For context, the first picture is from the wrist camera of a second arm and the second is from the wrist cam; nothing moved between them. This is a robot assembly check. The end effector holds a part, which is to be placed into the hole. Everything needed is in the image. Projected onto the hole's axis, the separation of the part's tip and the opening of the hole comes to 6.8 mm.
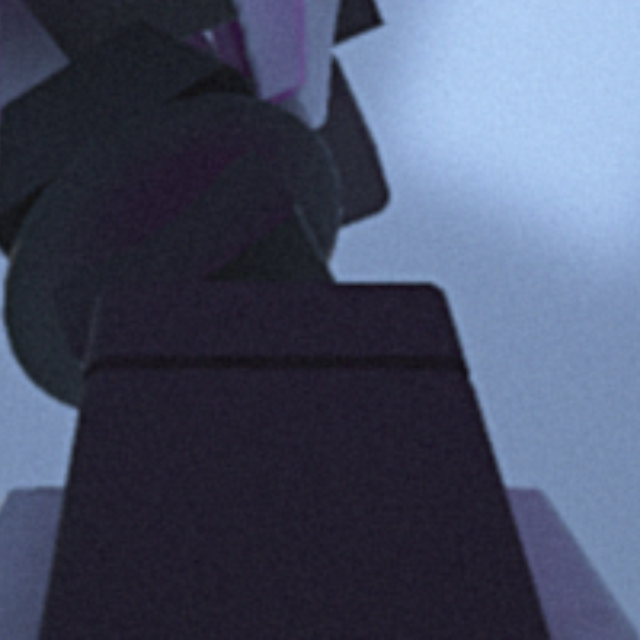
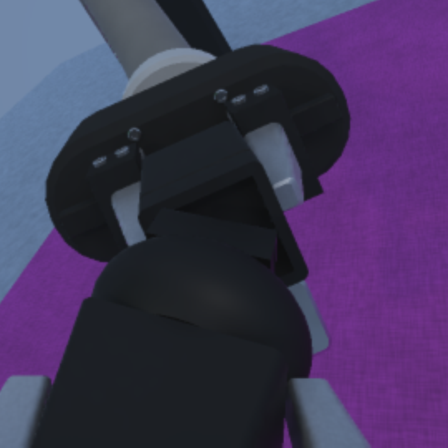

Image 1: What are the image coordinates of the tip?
(239, 358)

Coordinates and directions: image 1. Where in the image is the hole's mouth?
(269, 417)

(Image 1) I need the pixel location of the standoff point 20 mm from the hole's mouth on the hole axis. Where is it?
(261, 267)

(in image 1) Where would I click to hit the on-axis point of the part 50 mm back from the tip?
(97, 107)

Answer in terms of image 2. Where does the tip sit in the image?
(217, 266)

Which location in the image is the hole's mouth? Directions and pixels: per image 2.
(224, 245)

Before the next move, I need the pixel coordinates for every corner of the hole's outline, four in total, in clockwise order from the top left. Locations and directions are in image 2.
(152, 219), (252, 175), (294, 270), (196, 314)

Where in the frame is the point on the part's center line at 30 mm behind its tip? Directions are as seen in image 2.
(172, 384)

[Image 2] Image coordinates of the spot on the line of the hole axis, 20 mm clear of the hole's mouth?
(239, 295)

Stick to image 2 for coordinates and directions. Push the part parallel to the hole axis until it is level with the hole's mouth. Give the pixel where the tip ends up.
(213, 251)

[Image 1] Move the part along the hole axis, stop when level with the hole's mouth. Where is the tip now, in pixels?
(241, 415)

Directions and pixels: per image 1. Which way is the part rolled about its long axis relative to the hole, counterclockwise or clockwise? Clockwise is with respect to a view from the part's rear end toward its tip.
clockwise

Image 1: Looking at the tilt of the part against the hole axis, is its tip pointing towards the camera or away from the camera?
away

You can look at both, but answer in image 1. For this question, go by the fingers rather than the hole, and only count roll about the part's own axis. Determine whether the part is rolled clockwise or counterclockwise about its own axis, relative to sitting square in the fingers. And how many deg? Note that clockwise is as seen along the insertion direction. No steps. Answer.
counterclockwise, 3°

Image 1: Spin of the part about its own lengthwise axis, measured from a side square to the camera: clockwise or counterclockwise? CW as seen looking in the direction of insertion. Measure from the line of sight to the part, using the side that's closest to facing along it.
clockwise

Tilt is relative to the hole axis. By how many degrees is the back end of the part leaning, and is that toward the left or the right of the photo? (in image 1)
24°, toward the left.

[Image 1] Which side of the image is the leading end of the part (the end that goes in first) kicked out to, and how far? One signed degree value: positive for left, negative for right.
-24°

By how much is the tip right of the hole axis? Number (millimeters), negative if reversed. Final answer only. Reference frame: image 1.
-2.7

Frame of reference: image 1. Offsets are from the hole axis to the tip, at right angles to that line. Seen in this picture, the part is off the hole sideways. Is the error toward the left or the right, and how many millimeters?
Toward the left, 2.7 mm
